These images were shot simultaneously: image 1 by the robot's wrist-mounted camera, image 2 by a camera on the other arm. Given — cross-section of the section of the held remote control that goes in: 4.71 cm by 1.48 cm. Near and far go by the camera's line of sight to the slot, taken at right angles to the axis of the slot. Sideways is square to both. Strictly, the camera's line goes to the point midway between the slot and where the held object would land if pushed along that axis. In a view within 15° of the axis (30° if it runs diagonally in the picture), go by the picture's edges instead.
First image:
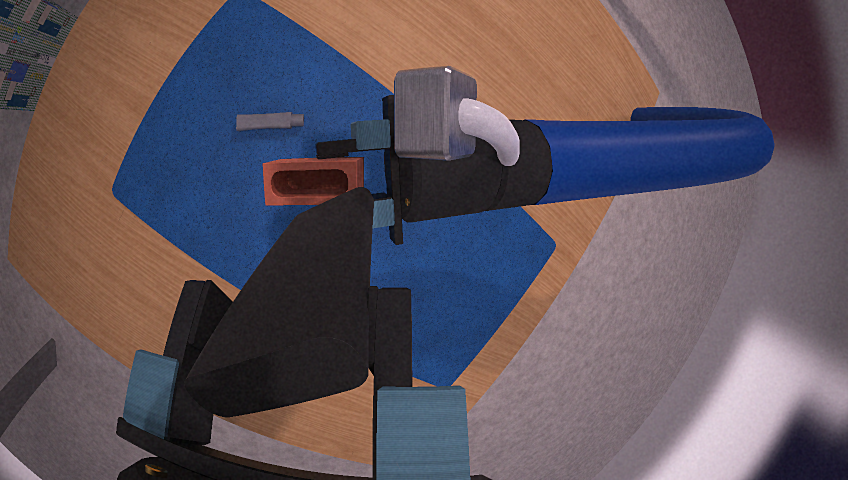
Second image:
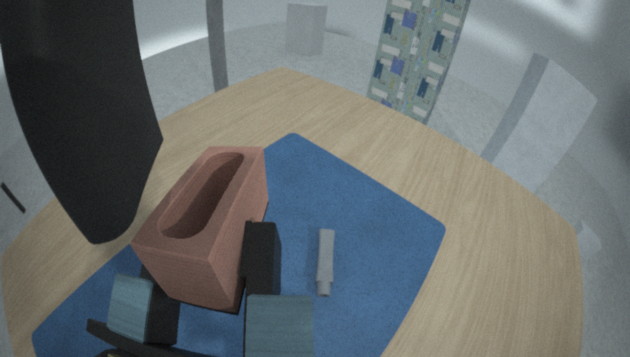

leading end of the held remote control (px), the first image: [332, 213]
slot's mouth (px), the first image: [307, 183]
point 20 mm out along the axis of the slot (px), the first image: [296, 189]
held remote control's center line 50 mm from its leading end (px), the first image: [314, 251]
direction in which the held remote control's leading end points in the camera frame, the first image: [-0.14, -0.38, 0.92]
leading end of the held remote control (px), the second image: [129, 176]
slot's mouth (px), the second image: [206, 183]
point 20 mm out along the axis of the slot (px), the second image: [193, 125]
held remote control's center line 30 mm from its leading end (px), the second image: [90, 69]
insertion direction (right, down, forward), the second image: [-0.03, 0.84, 0.54]
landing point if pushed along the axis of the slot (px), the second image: [146, 214]
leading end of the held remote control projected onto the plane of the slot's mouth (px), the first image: [337, 207]

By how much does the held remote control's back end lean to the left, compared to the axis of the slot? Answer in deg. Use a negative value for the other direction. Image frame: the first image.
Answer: -4

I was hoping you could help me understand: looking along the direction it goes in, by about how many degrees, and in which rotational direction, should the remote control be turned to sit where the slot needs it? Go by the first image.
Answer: 23° clockwise

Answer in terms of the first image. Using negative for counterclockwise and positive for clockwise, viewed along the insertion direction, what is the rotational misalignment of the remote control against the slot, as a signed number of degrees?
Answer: -23°

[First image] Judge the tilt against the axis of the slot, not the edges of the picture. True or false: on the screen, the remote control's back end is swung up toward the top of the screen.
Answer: False

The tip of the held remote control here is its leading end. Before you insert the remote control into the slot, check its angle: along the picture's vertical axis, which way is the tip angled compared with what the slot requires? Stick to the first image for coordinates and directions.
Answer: Up

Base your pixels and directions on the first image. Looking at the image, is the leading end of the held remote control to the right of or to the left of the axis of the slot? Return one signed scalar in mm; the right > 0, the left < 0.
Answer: +16.9

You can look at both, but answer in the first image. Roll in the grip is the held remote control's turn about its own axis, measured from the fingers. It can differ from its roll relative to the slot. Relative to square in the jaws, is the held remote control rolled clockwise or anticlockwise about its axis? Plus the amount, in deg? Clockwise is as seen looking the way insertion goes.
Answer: anticlockwise, 21°

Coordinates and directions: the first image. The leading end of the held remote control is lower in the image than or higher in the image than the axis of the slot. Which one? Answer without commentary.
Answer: lower

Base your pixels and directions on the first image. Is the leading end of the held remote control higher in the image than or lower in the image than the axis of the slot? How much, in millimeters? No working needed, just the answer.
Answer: lower, 14.8 mm
